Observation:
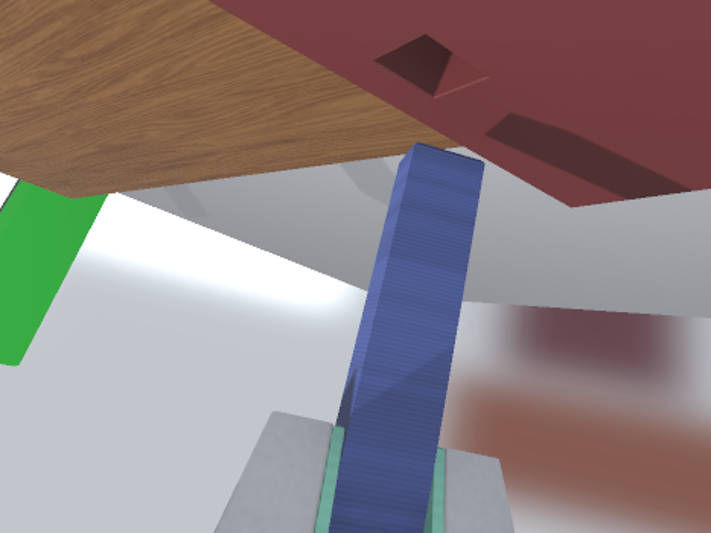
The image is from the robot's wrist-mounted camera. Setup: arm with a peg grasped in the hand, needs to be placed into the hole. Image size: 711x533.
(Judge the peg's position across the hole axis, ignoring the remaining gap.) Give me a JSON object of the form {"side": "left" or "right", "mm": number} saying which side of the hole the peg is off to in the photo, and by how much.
{"side": "right", "mm": 4}
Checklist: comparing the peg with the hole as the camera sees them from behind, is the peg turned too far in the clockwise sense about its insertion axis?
No
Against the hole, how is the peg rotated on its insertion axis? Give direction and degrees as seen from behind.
Anticlockwise 25°
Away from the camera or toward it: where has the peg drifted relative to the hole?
Away from it
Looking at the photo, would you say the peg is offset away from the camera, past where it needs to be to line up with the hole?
Yes
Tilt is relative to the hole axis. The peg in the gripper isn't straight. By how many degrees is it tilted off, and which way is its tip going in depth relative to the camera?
3°, tip toward the camera
